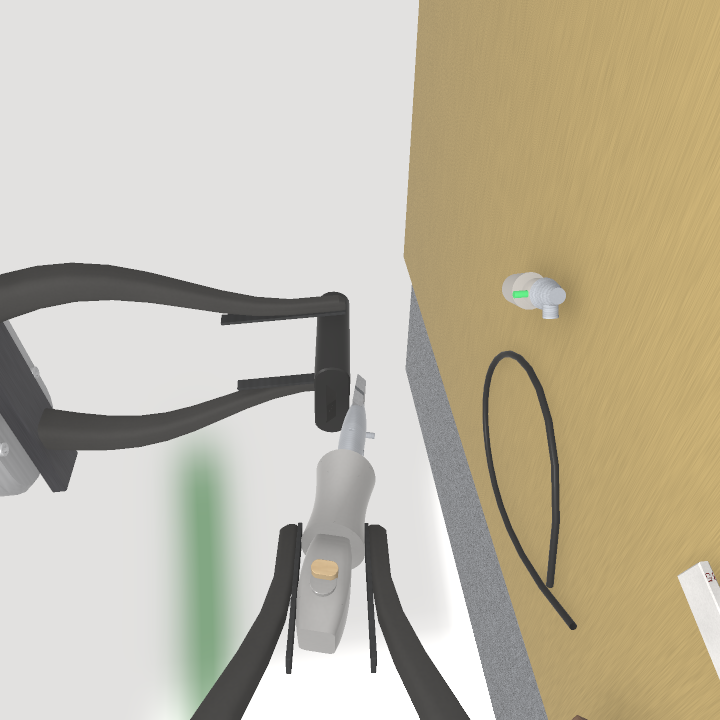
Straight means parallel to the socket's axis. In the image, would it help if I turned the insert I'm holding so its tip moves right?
No

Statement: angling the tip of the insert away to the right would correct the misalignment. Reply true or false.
false

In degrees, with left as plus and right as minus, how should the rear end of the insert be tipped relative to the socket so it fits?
-9°

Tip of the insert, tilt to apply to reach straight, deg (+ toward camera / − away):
-5°

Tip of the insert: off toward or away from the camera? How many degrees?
Toward, 5°

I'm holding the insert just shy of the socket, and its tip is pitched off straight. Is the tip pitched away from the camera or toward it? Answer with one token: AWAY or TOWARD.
TOWARD

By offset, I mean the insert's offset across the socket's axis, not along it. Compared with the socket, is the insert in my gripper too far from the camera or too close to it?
It's too close to the camera.

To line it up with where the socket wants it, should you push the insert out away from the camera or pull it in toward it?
Push out

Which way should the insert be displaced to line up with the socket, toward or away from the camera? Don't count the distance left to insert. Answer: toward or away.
away

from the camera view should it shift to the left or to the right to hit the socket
to the left

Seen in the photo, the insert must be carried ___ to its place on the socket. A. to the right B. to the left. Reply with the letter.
B

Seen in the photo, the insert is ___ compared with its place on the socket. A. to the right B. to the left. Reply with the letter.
A
